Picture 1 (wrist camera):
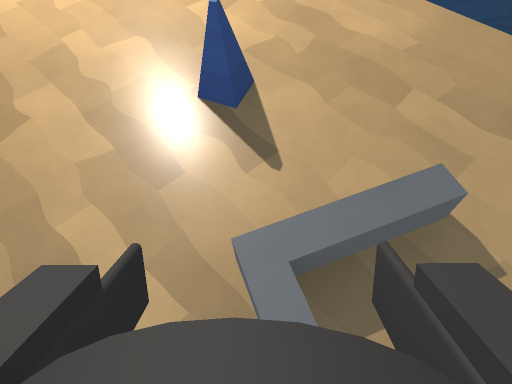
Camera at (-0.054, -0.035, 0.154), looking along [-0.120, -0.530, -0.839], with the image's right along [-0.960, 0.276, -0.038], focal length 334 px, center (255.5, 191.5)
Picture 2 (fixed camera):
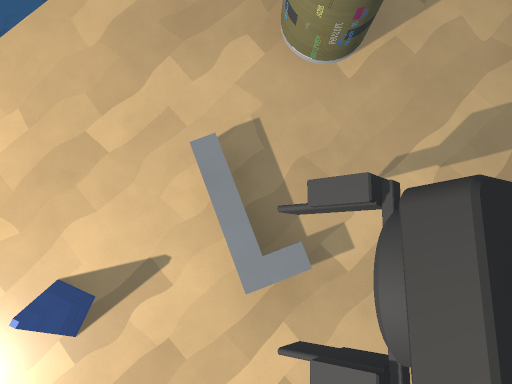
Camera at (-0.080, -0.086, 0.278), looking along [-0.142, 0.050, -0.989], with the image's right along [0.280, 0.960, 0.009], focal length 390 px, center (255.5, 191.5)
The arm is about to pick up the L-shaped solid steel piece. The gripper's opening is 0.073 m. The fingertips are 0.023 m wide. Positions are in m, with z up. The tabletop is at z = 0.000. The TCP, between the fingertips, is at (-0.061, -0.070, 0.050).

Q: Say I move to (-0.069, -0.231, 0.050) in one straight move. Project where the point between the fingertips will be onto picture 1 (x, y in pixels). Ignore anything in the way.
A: (195, 11)

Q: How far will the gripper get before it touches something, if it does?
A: All the way
